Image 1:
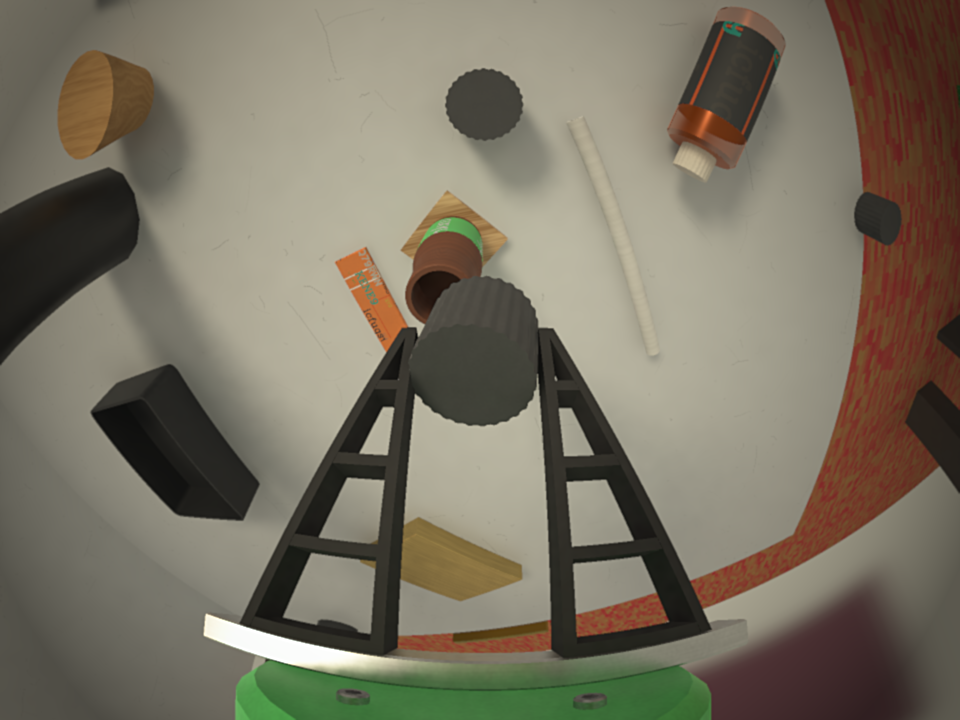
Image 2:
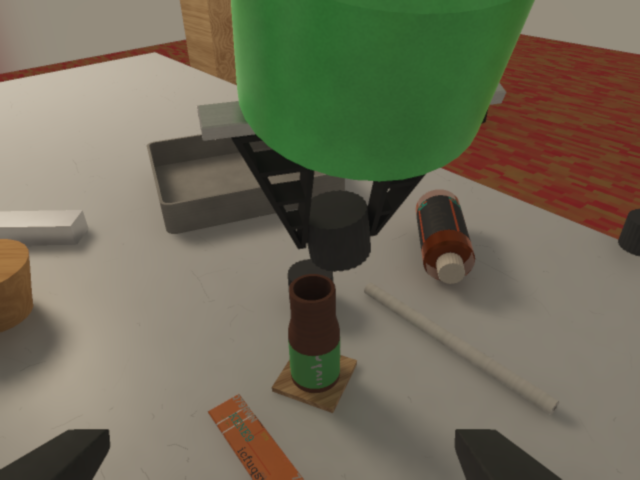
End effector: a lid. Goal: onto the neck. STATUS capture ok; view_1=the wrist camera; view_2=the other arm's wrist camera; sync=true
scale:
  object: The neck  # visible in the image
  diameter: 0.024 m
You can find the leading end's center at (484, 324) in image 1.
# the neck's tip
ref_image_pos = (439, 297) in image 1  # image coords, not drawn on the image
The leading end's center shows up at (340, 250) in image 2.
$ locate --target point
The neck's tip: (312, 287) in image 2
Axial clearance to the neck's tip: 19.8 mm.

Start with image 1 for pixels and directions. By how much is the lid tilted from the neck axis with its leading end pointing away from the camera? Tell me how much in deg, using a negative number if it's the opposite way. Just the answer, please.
-4

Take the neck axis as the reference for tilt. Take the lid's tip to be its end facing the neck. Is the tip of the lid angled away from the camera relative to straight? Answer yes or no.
no

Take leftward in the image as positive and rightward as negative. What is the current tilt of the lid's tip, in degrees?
-7°

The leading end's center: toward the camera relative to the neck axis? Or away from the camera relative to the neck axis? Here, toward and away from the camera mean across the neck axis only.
toward

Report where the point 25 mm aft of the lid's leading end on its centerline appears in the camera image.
(471, 379)

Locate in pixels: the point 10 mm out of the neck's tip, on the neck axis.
(436, 311)

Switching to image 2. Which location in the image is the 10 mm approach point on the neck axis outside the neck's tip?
(311, 272)

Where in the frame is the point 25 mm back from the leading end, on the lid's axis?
(334, 209)

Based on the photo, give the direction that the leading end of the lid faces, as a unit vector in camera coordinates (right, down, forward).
[0.13, 0.77, 0.62]

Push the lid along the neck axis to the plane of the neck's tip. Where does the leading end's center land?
(340, 281)

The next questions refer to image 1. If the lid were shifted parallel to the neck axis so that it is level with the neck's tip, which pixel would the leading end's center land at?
(484, 296)
